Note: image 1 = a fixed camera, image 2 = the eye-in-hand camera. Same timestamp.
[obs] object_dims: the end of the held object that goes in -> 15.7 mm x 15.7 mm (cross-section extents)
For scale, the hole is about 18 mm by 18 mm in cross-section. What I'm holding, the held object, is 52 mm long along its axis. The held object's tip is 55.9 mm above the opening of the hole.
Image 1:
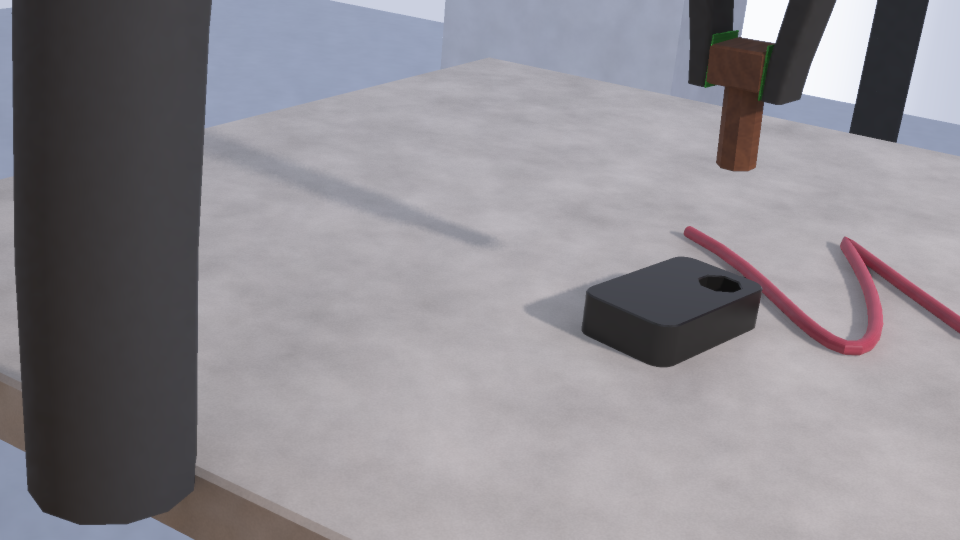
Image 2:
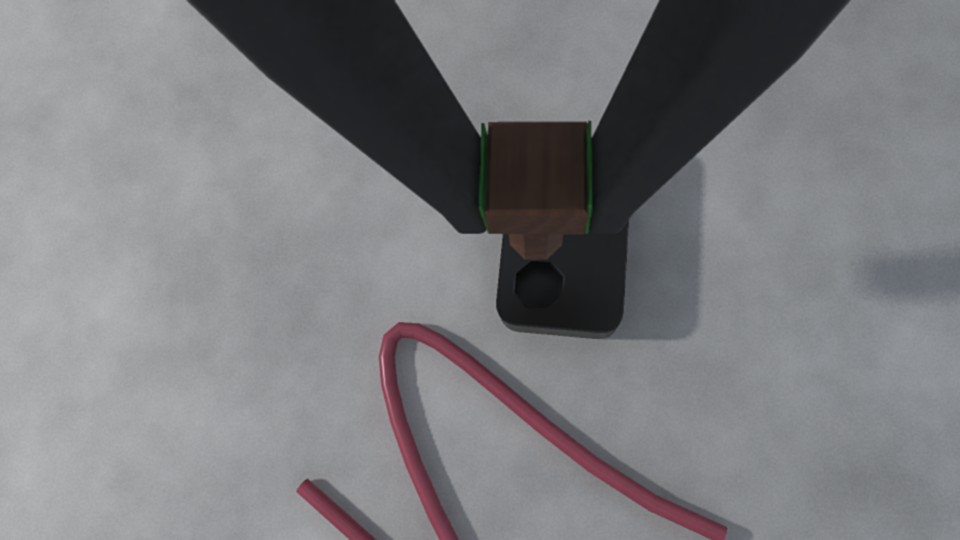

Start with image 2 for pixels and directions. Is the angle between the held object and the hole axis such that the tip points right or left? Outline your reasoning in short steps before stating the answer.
Tip at [535, 235]
50 mm back along its center line: [536, 169]
If it were straight, that would be at [529, 179]
The difference has a component of 7.2 px right
At about 4.23 px/mm, that's 7.2 / 4.23 = 1.7 mm
Its top leans asin(1.7 / 50) = 2° that way, so its tip points left
Final answer: Left
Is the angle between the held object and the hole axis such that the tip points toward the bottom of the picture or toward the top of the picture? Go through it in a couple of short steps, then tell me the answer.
Tip at [535, 235]
50 mm back along its center line: [536, 169]
If it were straight, that would be at [529, 179]
The difference has a component of 9.6 px toward the top of the picture
At about 3.98 px/mm, that's 9.6 / 3.98 = 2.4 mm
Its top leans asin(2.4 / 50) = 3° that way, so its tip points toward the bottom of the picture
Final answer: Down
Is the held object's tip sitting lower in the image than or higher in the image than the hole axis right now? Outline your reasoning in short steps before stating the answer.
Tip at [535, 235], hole at [538, 284]
Gap along the axis ≈ 55.9 mm
Pushed straight in, it lands at [540, 274]
Its miss has a component of 9.9 px toward the top of the picture
Scale that way ≈ 2.57 px/mm
Offset = 9.9 / 2.57 = 3.9 mm
Final answer: Higher
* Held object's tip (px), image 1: [735, 166]
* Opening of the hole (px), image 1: [720, 283]
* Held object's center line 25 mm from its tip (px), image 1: [742, 109]
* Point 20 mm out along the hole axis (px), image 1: [727, 242]
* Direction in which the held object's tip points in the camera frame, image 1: [-0.03, 0.92, 0.39]
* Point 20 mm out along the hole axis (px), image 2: [537, 272]
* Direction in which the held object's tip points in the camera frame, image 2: [0.07, 0.28, 0.96]
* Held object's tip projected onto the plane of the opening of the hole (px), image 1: [714, 285]
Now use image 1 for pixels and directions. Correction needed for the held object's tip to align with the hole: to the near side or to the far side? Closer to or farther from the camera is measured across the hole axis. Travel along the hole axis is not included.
Far side
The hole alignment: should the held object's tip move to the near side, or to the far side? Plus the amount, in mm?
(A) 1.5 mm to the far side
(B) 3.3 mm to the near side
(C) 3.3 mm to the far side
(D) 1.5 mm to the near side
C
